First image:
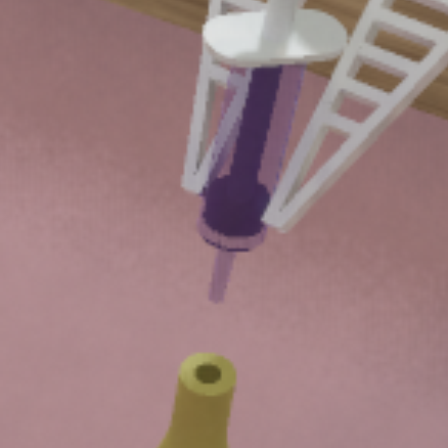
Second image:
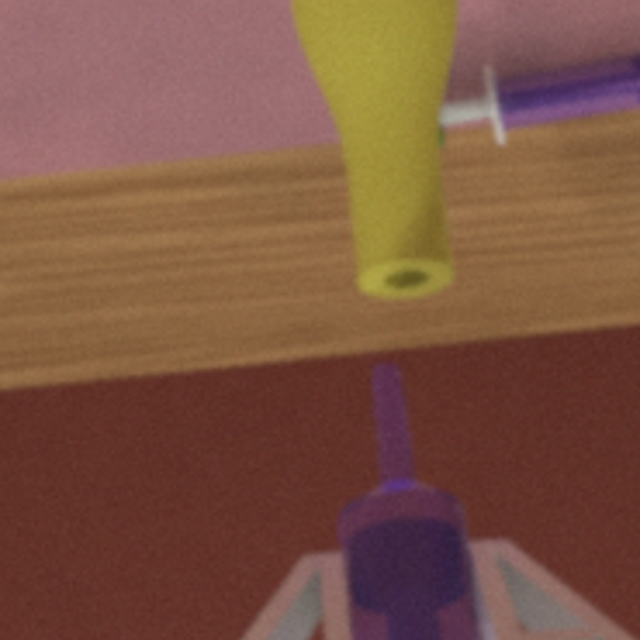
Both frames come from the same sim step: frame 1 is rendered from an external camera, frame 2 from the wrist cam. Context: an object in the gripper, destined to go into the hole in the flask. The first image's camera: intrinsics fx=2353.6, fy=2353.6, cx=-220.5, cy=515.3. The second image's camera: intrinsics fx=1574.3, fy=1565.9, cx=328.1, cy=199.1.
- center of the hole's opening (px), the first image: (207, 373)
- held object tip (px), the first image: (215, 298)
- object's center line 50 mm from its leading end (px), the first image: (263, 89)
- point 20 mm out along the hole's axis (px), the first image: (219, 305)
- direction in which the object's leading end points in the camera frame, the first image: [-0.04, 0.70, 0.72]
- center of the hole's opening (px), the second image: (406, 279)
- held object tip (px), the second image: (386, 369)
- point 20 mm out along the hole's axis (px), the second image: (424, 440)
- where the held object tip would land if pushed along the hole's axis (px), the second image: (375, 258)
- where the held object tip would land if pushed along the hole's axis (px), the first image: (207, 344)

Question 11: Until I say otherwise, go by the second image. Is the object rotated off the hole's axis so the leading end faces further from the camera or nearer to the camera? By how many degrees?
further, 8°

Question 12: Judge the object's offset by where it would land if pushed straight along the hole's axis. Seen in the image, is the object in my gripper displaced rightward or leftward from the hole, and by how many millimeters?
Leftward, 3 mm

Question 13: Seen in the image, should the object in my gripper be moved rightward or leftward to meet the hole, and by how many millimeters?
Rightward, 3 mm

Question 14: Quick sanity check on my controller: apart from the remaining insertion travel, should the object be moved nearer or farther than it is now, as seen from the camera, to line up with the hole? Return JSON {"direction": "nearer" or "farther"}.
{"direction": "farther"}

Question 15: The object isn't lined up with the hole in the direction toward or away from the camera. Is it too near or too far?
Too near

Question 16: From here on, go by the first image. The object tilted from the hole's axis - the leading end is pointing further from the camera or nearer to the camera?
nearer

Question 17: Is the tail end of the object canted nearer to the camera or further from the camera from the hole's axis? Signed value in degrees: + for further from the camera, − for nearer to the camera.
+7
